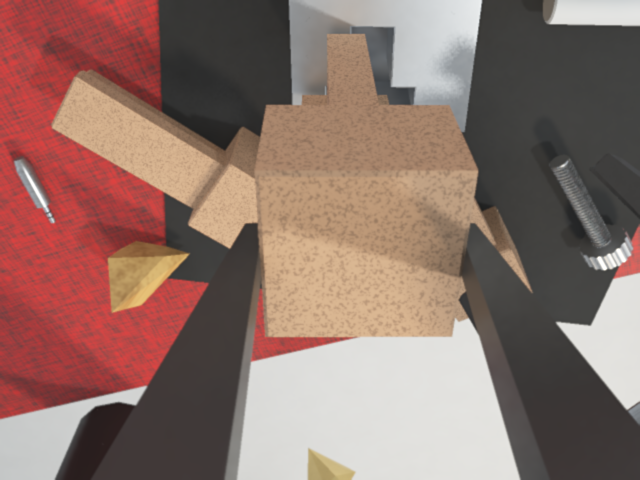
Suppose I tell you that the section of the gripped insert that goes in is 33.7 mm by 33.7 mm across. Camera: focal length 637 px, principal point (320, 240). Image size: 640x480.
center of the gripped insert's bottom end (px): (344, 76)
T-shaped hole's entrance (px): (371, 73)
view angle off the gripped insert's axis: 20°
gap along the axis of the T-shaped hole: 5.1 mm
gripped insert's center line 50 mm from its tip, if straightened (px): (343, 130)
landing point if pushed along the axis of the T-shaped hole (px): (344, 72)

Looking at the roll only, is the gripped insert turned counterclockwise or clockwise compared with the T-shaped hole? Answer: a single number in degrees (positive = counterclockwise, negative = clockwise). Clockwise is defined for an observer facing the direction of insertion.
0

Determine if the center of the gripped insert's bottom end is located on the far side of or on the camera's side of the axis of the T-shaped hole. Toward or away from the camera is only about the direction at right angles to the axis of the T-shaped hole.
camera's side

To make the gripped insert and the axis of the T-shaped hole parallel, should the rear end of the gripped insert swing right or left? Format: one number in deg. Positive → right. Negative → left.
-2

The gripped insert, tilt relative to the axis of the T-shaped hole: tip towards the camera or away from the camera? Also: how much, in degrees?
0°
